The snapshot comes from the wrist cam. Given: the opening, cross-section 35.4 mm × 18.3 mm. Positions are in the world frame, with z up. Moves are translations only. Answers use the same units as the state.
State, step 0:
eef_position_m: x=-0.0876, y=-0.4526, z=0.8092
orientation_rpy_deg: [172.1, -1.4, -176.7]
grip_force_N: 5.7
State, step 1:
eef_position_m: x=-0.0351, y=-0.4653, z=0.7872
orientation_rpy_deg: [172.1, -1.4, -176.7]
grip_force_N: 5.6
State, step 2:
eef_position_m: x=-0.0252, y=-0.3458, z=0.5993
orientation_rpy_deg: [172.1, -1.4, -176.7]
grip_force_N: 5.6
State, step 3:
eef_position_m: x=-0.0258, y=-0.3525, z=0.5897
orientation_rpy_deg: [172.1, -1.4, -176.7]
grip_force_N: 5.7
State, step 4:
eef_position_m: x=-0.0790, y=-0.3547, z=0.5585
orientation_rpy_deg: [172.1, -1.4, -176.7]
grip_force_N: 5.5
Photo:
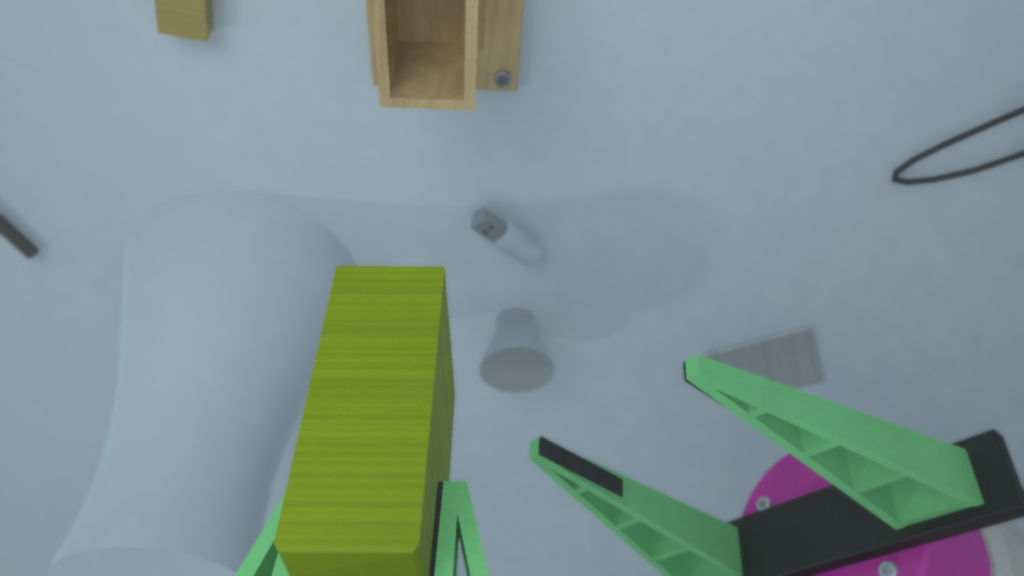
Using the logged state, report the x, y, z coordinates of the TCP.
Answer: x=-0.0790, y=-0.3547, z=0.5585

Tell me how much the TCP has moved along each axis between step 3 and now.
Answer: x=-0.0532, y=-0.0022, z=-0.0312

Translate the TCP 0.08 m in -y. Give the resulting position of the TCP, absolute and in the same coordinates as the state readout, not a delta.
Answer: x=-0.0790, y=-0.4347, z=0.5585

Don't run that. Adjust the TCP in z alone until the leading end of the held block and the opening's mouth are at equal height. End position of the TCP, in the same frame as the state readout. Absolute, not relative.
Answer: x=-0.0790, y=-0.3547, z=0.4786
